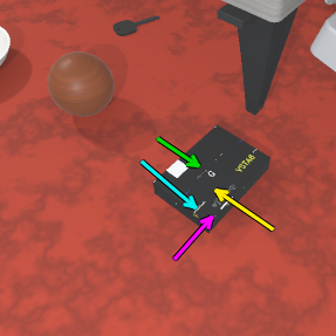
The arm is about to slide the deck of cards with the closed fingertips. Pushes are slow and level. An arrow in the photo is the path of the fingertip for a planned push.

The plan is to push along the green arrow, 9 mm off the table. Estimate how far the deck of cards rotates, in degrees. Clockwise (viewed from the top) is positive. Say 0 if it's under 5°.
0
